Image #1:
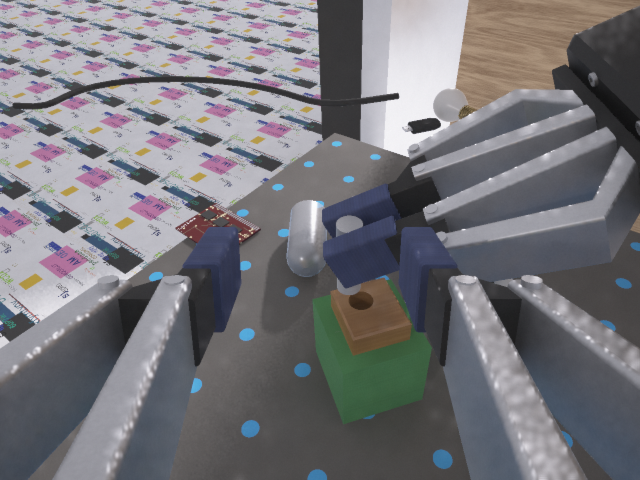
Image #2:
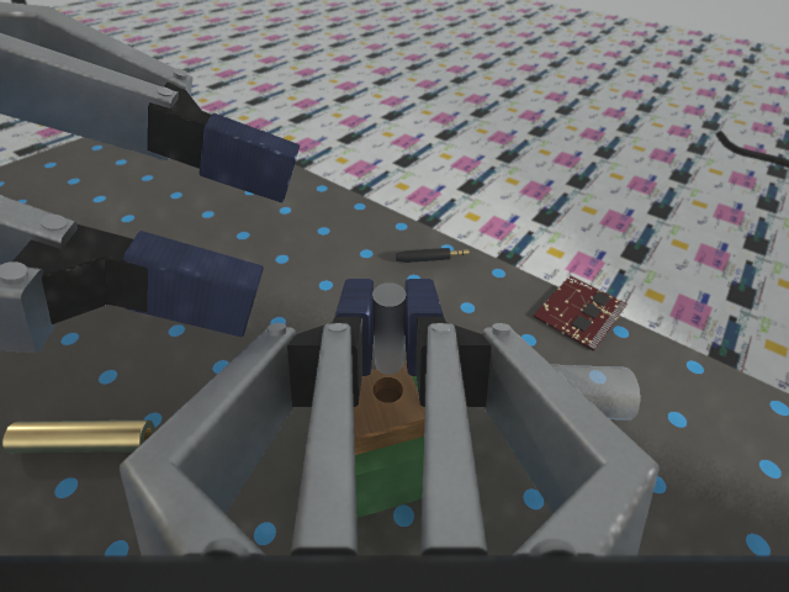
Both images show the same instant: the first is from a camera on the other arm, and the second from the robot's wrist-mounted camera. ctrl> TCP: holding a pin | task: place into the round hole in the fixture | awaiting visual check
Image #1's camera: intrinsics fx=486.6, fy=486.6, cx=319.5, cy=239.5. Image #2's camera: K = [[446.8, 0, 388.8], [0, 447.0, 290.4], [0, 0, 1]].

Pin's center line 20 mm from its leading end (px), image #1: [349, 254]
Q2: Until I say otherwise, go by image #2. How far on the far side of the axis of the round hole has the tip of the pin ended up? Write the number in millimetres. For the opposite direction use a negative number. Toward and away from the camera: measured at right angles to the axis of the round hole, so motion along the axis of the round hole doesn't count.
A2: 5.6
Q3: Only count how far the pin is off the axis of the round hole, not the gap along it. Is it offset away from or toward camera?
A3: Away
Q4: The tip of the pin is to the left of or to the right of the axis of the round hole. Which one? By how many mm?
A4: 0.0 mm
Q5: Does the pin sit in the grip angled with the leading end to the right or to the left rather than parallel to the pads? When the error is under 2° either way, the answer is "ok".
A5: ok
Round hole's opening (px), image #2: [388, 389]
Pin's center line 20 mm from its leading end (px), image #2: [389, 328]
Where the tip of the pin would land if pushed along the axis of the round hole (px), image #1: [348, 300]
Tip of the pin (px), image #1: [348, 286]
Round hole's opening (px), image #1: [360, 300]
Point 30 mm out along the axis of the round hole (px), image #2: [390, 340]
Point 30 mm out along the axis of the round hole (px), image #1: [362, 252]
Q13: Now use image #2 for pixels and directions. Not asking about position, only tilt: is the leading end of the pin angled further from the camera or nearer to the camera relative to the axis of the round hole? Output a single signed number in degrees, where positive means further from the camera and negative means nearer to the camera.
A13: 0.2
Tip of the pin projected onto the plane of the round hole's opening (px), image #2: [388, 377]
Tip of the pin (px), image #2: [389, 362]
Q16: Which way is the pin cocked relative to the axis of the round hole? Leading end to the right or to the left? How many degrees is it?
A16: 1.4° right
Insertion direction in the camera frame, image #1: [0.04, 0.75, 0.66]
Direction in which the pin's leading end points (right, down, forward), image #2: [0.00, 0.71, 0.71]
